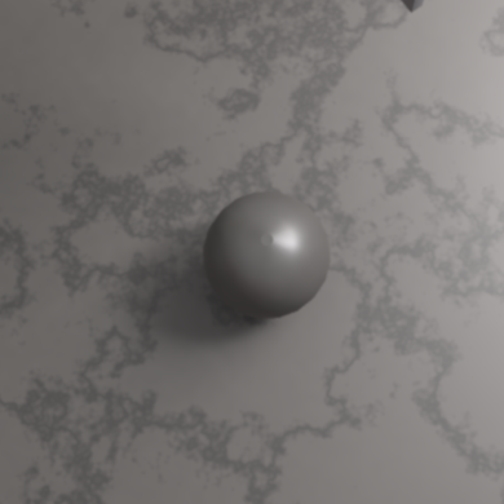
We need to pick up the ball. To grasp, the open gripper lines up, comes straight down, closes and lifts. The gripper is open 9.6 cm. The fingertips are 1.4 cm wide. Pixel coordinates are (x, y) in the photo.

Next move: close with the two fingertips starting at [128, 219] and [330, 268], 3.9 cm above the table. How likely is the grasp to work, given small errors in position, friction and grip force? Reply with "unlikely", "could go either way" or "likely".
could go either way
